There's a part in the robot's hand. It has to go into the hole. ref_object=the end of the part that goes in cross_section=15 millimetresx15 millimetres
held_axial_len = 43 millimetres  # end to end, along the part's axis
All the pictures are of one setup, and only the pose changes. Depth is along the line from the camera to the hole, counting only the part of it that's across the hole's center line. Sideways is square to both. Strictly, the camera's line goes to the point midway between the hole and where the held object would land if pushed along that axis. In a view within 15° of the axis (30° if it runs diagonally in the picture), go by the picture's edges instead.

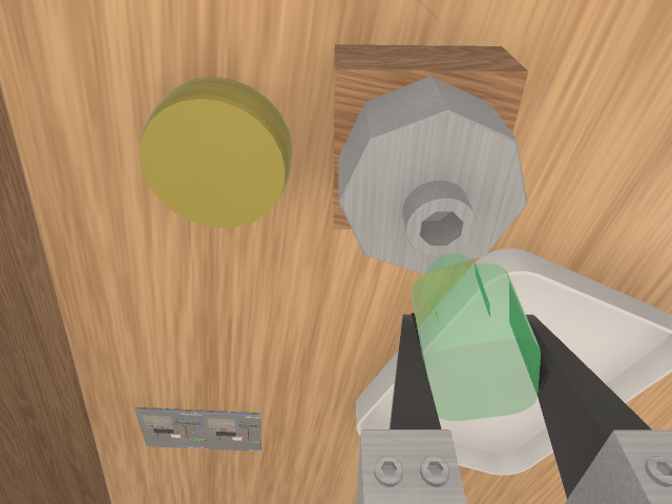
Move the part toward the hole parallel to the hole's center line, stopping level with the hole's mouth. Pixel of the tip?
x=437, y=225

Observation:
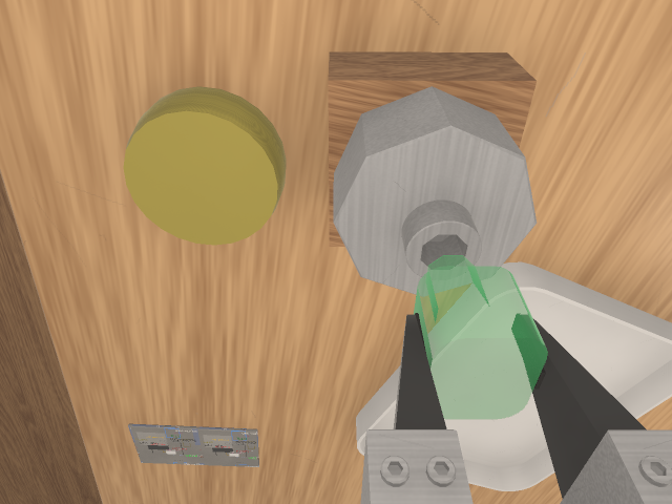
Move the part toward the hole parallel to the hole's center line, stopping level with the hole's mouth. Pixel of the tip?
x=443, y=252

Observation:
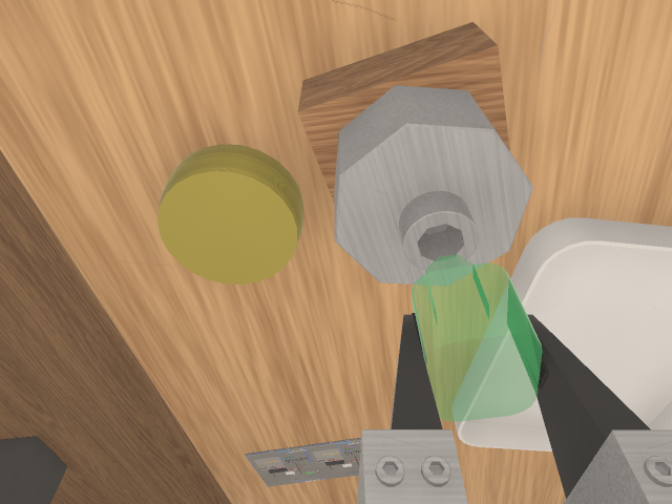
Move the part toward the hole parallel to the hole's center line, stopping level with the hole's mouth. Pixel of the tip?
x=441, y=247

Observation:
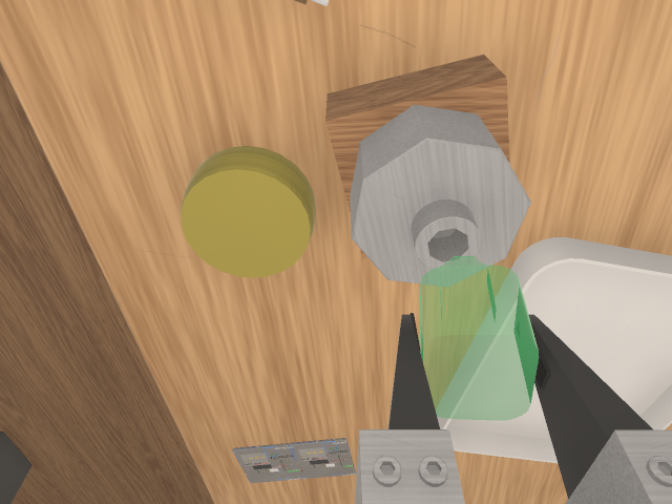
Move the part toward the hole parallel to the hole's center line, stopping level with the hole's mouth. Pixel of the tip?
x=446, y=223
